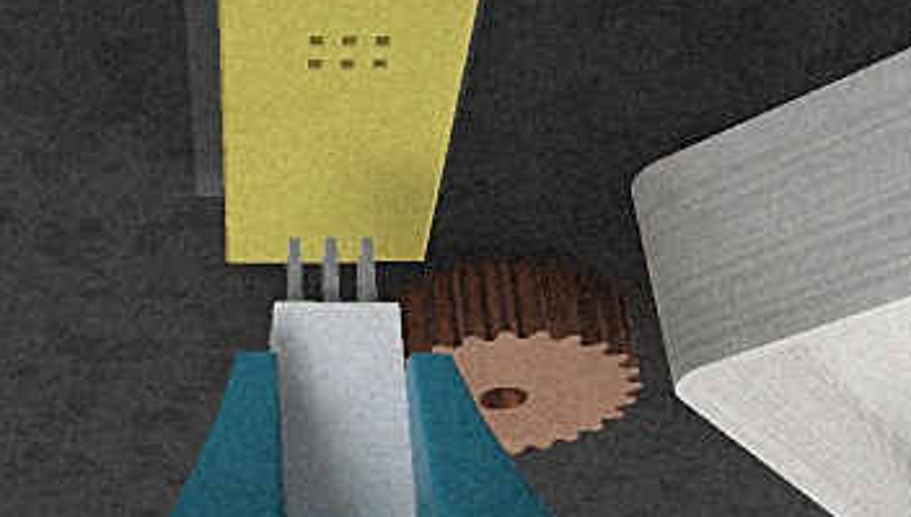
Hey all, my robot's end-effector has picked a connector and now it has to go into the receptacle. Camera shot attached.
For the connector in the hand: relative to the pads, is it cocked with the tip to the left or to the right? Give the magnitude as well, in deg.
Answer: 0°
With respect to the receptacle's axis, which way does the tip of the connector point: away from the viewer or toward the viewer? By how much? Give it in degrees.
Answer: 3° toward
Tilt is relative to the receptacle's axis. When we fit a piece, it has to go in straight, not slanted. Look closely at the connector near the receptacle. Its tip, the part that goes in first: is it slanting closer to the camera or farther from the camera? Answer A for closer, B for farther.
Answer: A
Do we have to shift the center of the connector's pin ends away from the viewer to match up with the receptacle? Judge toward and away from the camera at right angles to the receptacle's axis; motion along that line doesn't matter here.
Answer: no
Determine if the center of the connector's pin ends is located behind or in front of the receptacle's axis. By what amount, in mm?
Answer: 2.0 mm behind
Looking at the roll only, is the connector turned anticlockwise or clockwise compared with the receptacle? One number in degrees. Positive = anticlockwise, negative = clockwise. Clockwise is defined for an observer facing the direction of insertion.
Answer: -2
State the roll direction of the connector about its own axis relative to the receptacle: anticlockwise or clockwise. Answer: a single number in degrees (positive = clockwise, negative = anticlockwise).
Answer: 2
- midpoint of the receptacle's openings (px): (347, 53)
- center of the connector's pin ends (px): (328, 250)
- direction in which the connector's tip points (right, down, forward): [0.00, -0.87, 0.50]
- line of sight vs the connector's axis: 59°
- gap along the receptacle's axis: 23.9 mm
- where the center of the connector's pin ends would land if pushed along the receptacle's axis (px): (319, 68)
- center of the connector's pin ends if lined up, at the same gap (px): (359, 236)
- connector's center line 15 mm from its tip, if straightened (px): (335, 385)
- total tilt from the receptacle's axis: 3°
